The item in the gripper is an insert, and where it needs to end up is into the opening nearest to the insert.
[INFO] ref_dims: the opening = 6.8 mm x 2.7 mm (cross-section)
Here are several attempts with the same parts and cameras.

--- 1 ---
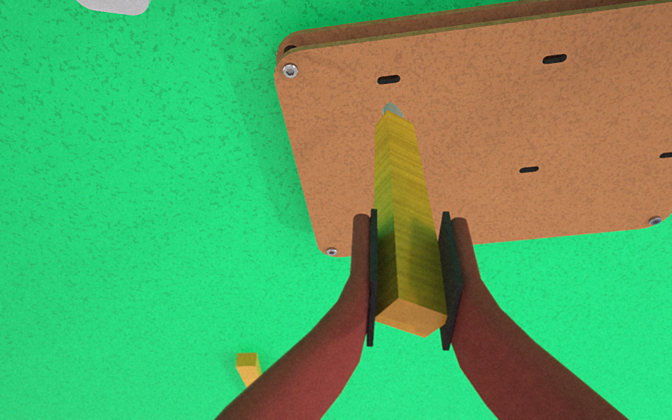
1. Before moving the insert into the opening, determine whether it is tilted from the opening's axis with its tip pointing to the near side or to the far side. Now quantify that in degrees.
2.9° to the far side
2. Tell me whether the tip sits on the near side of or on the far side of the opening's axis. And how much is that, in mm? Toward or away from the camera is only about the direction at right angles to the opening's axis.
1.8 mm to the far side
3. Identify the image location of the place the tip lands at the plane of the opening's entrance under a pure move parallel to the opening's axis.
(389, 85)

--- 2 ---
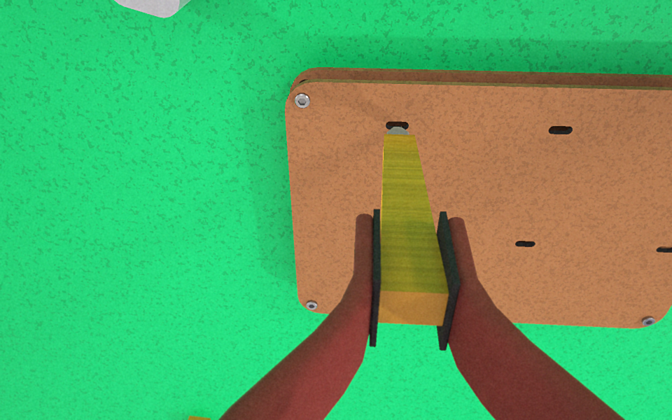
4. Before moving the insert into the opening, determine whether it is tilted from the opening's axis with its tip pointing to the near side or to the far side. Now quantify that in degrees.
0.0°
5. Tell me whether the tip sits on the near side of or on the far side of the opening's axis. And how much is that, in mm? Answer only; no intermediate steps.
0.0 mm
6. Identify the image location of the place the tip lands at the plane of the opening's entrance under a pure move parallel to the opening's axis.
(397, 125)
